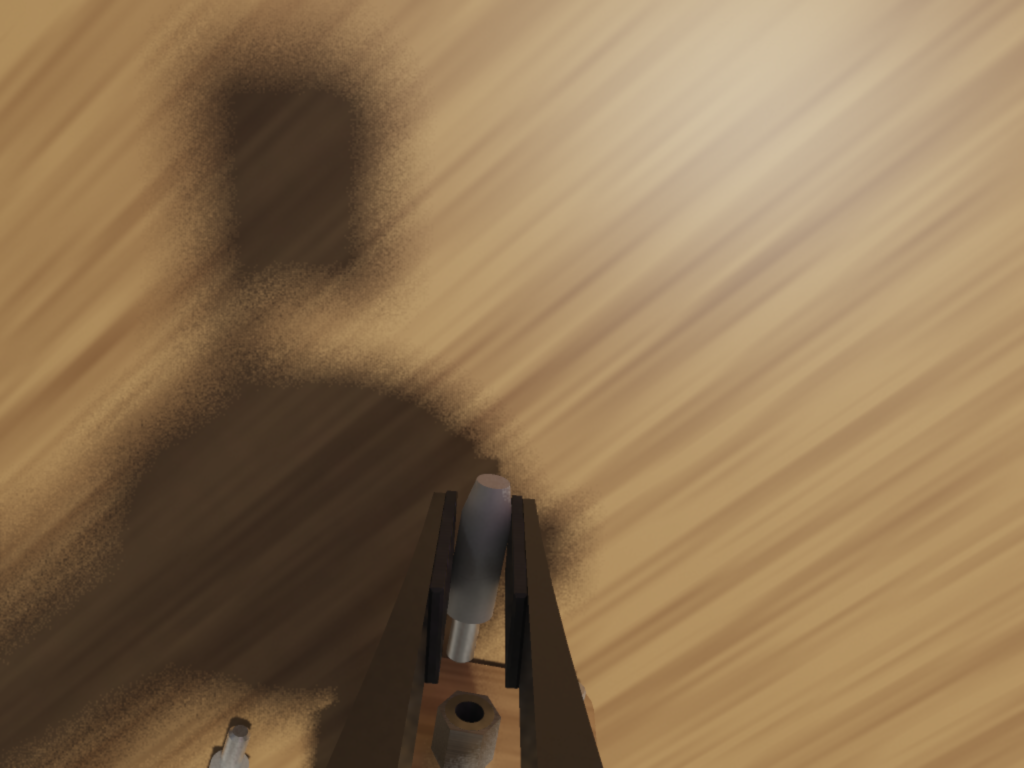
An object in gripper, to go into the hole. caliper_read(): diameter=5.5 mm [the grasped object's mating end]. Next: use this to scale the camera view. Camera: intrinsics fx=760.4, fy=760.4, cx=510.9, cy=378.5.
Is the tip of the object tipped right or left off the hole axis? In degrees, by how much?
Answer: Left, 0.9 degrees

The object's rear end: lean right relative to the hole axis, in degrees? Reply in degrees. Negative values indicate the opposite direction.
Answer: 0.9

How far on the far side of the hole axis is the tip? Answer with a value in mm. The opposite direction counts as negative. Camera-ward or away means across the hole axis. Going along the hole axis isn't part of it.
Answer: -0.3

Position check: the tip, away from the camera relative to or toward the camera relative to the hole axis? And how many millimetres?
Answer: Toward, 0.3 mm
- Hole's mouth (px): [469, 712]
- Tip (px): [459, 656]
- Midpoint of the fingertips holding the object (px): [481, 531]
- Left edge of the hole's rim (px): [455, 709]
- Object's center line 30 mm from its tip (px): [485, 521]
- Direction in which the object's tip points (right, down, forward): [-0.18, 0.94, 0.28]
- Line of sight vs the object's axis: 53.3 degrees
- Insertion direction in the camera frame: [-0.17, 0.94, 0.29]
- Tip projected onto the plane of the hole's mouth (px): [450, 709]
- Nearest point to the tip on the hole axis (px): [479, 659]
